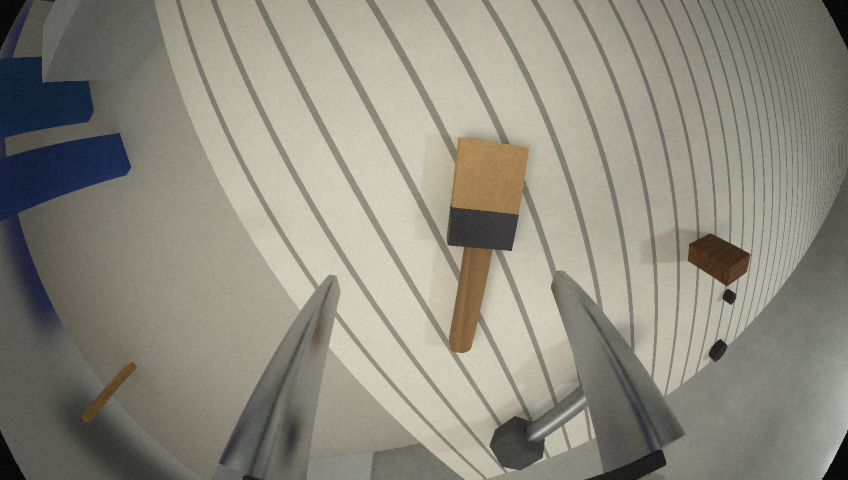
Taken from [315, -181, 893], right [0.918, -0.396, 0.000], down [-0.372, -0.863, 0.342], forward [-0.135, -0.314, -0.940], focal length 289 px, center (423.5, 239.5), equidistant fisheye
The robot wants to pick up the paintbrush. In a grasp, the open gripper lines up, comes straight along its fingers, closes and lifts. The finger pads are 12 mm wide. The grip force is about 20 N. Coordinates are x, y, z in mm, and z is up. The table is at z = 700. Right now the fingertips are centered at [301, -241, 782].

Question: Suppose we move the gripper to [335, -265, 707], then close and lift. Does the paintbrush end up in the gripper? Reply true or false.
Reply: true

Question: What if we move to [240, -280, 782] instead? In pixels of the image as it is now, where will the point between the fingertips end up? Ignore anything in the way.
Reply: [370, 377]

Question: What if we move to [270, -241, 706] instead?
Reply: [398, 245]

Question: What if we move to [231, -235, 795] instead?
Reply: [303, 335]
